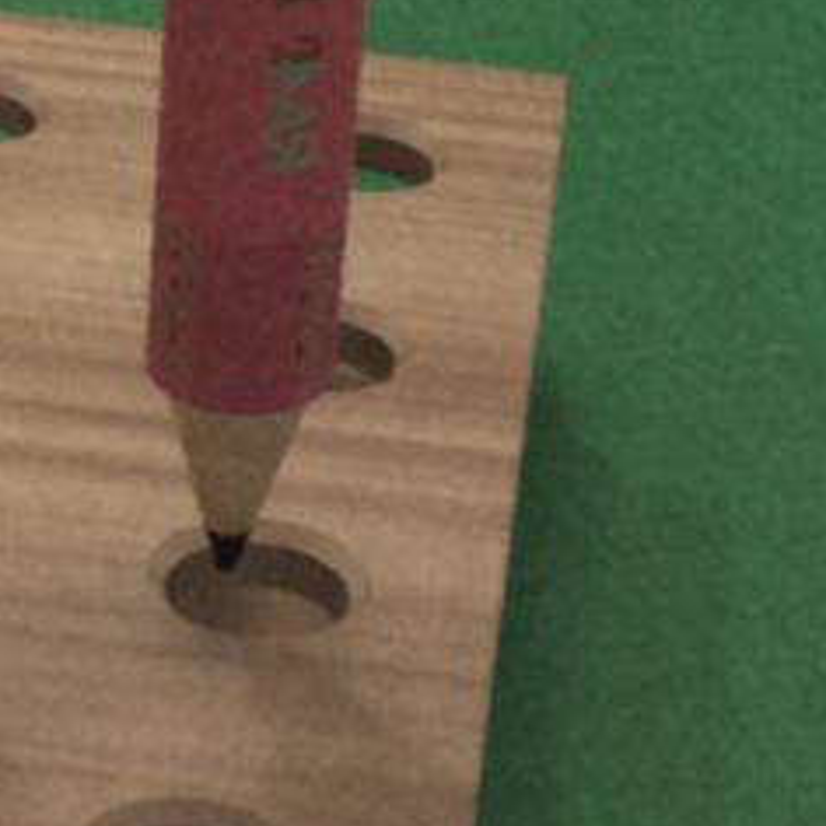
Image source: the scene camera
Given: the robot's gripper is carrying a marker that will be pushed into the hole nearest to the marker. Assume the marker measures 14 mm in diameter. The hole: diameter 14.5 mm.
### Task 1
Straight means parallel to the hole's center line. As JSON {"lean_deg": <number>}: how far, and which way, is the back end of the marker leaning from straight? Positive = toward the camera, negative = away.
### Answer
{"lean_deg": 2}

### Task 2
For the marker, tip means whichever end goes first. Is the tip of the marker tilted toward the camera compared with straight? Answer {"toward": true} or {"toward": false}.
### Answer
{"toward": false}

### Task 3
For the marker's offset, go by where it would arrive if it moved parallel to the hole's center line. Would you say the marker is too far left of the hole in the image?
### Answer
Yes

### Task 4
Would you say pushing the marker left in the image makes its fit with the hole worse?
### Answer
Yes

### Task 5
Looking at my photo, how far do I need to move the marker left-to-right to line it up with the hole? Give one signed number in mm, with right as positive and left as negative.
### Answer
+2.6 mm

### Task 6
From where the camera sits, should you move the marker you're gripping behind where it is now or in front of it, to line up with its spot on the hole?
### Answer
Behind
